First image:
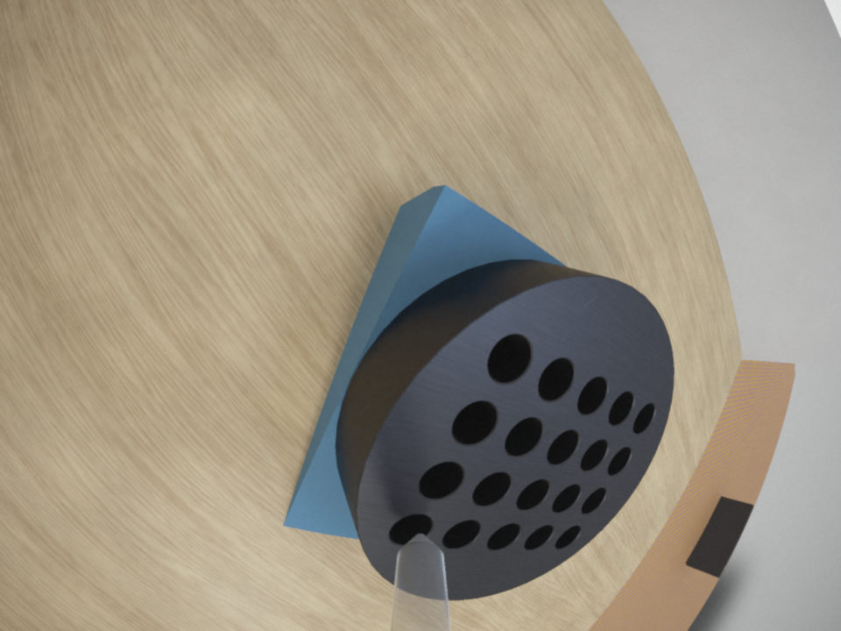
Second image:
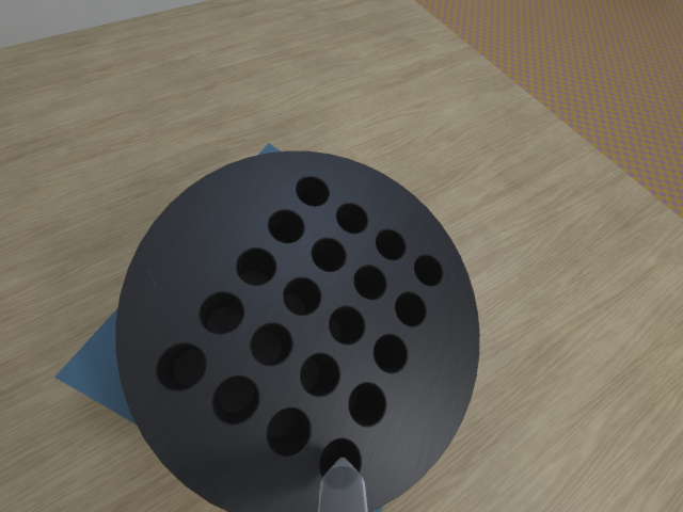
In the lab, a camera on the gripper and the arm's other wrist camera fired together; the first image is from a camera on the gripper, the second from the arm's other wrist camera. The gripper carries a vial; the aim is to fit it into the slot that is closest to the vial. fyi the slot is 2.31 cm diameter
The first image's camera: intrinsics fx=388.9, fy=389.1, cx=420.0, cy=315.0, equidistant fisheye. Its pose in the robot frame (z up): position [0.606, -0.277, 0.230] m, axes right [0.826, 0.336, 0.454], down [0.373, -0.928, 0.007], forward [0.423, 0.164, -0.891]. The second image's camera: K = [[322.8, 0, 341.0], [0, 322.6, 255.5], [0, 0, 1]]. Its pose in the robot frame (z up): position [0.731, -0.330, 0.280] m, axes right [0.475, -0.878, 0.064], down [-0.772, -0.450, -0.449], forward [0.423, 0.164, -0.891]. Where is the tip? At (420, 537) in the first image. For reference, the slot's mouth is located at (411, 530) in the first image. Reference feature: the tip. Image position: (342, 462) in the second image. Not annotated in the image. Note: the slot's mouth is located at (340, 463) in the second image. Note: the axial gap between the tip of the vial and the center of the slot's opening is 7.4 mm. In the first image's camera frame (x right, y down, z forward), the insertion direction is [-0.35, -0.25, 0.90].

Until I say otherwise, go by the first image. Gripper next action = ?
Swing the vial's rear end 14 degrees to the right and 22 degrees further from the camera, pivoting on its tip. Move the vial 2.4 mm to the left and 0.8 mm further from the camera. Then push it straight in.
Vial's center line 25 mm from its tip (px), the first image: (420, 566)
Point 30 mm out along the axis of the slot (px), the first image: (433, 573)
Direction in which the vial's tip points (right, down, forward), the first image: [0.00, 0.00, 1.00]
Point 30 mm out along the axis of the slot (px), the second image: (360, 480)
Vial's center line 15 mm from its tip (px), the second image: (342, 482)
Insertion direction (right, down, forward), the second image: [-0.30, 0.31, 0.90]
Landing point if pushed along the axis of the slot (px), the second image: (338, 459)
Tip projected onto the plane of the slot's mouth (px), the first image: (415, 528)
